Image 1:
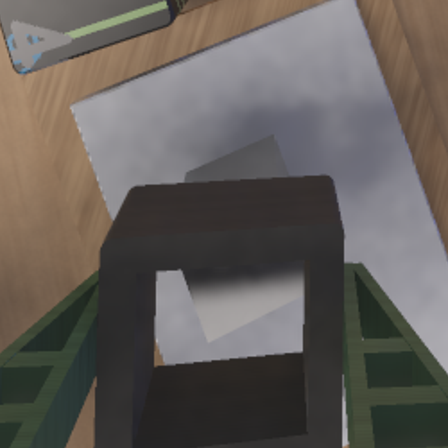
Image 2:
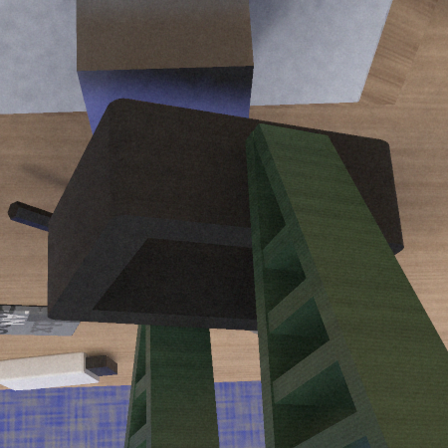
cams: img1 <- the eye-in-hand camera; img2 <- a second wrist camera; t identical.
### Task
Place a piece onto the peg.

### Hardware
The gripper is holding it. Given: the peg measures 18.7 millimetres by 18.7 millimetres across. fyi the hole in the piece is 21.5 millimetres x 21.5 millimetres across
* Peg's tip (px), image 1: (243, 263)
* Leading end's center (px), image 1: (231, 283)
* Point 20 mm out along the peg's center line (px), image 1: (238, 372)
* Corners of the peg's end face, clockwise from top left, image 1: (169, 236), (277, 186), (314, 289), (208, 343)
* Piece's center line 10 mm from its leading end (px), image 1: (224, 341)
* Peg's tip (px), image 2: (169, 112)
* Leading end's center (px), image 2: (208, 185)
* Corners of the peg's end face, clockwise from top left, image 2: (76, 71), (253, 65), (245, 146), (97, 151)
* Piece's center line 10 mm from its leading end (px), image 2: (213, 268)
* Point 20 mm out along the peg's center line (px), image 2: (176, 275)
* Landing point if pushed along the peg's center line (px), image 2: (203, 110)
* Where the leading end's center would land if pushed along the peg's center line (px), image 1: (234, 241)
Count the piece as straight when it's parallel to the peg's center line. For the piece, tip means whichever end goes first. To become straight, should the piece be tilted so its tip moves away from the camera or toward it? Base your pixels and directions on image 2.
It should be tilted so its tip moves toward the camera.
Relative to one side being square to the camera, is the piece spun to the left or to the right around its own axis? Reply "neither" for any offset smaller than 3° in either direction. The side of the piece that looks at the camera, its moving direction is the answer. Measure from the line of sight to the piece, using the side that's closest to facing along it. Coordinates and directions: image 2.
Right
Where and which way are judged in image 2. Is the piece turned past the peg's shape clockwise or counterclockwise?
clockwise
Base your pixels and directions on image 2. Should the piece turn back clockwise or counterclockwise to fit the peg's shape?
counterclockwise
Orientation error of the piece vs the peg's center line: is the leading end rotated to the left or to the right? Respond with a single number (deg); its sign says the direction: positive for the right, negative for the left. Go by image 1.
2
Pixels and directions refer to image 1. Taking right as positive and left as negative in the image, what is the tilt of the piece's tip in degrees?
2°
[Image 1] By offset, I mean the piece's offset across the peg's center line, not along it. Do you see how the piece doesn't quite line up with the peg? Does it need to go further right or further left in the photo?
It needs to go further right.
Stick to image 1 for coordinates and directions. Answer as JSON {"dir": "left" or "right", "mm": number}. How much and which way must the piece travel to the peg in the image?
{"dir": "right", "mm": 2}
